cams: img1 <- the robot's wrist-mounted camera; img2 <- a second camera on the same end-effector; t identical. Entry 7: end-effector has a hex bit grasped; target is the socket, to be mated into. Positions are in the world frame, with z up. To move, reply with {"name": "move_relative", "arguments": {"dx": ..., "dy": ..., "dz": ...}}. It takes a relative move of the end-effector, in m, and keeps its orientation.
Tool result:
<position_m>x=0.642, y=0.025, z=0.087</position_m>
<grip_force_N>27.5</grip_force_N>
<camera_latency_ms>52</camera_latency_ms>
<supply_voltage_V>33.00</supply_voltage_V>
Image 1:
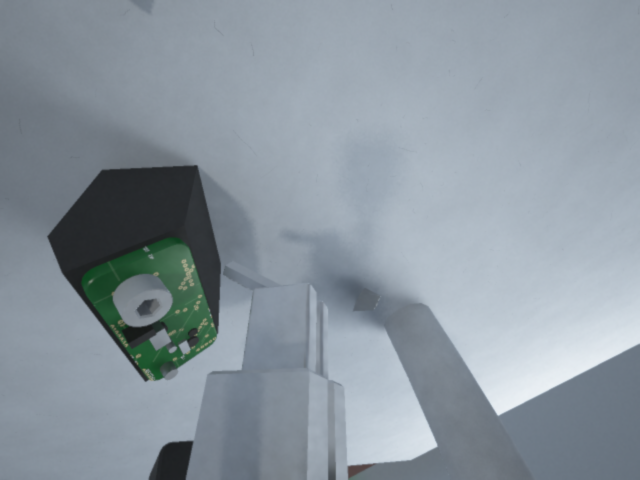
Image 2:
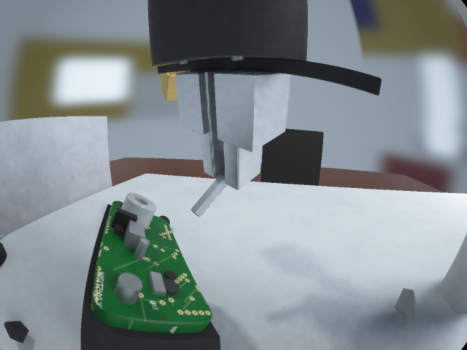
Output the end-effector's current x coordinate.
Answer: 0.642 m
